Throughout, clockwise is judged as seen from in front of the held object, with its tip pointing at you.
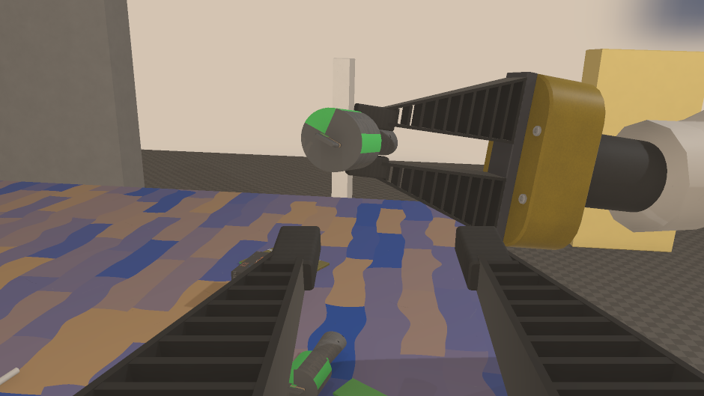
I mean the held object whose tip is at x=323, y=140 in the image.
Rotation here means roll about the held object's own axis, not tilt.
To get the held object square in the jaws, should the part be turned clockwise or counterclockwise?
Counterclockwise
